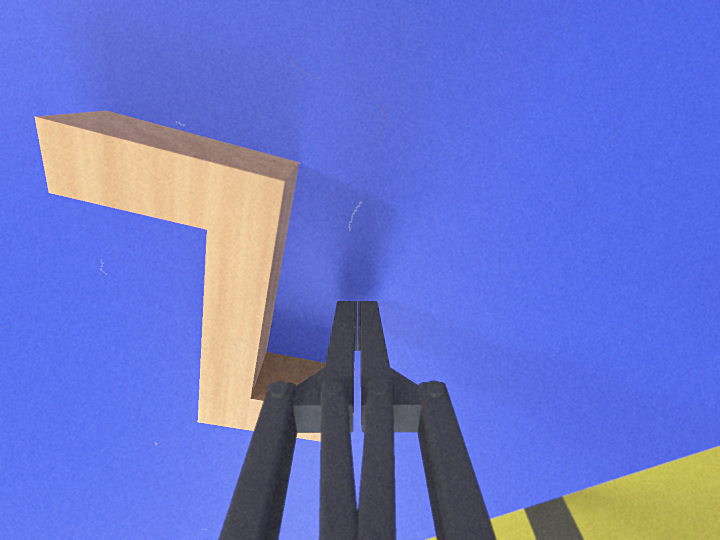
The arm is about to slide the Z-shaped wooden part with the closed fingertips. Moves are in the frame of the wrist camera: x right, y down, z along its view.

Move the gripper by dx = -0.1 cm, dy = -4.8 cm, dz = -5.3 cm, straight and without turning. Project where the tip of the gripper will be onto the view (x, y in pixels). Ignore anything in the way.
(352, 147)

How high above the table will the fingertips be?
3.0 cm

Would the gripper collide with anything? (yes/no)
no

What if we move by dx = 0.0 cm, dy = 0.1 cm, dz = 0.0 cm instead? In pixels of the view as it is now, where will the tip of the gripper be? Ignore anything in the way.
(357, 315)
